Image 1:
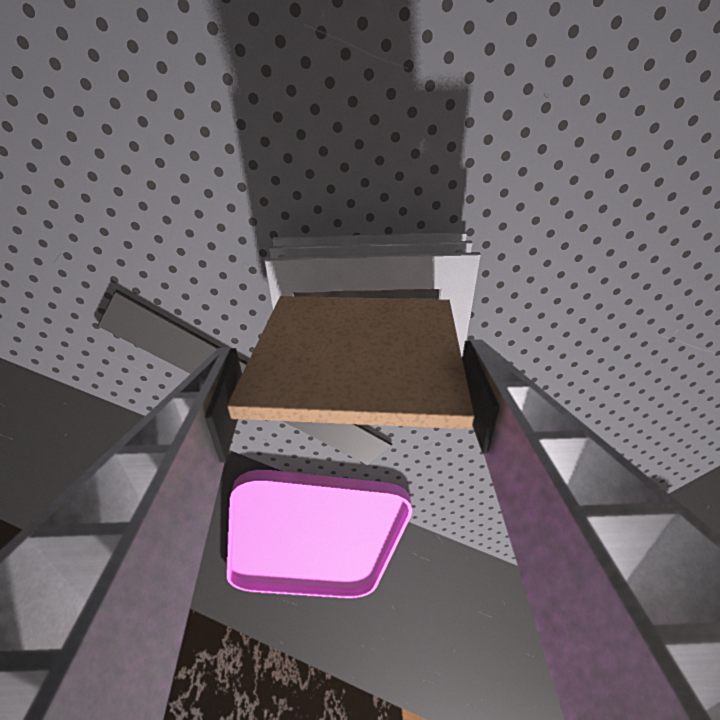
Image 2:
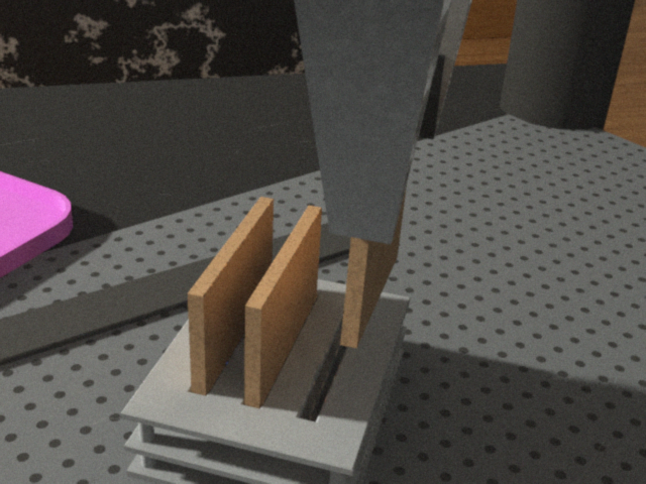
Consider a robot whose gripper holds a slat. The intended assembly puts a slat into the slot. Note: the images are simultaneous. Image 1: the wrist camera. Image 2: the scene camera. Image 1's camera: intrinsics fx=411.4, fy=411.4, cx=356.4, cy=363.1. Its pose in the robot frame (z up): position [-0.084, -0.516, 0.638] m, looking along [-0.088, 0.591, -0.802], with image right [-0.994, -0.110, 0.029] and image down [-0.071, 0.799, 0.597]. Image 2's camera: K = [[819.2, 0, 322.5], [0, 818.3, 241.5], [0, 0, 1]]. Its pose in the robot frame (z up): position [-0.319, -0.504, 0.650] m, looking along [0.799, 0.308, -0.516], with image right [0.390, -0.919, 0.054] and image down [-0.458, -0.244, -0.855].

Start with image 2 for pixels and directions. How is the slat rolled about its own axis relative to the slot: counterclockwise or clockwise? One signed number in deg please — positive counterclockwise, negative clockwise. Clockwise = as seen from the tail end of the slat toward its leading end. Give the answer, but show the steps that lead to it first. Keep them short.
Across its leading end, its midline runs from (364,295) to (379,298)
Matched to the slot, that would run from (364,295) to (379,298)
So it's rolled about 0°
=> 0
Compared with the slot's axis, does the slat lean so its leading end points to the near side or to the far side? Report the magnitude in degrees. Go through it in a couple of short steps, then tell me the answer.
If it were straight, the slat would be seen about 55° from end-on
It's seen about 62° from end-on
Its tail end leans 62 - 55 = 7° to the far side, so its leading end points to the near side
=> Near side, 7°
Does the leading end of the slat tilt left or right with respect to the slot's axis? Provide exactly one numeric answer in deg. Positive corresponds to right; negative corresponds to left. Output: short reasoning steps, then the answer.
Leading end at (371,296)
10 mm back along its center line: (374,270)
If it were straight, that would be at (374,272)
The difference has a component of 0.4 px right
At about 3.02 px/mm, that's 0.4 / 3.02 = 0.1 mm
Its tail end leans asin(0.1 / 10) = 1° that way, so its leading end points left
=> -1
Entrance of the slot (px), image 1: (366,297)
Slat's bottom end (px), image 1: (363,303)
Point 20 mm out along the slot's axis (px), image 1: (368,318)
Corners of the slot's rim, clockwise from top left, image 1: (292,293), (440,289), (438,300), (294,304)
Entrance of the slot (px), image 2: (334,354)
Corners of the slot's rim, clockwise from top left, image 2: (349,300), (364,303), (315,420), (298,416)
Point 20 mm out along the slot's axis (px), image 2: (337,308)
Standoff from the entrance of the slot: 26.0 mm
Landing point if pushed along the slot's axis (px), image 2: (365,357)
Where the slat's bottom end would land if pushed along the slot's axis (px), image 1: (361,275)
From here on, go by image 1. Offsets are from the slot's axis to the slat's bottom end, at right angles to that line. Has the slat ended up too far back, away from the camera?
No
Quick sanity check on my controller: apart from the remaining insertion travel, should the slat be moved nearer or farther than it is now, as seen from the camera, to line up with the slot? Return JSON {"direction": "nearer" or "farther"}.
{"direction": "farther"}
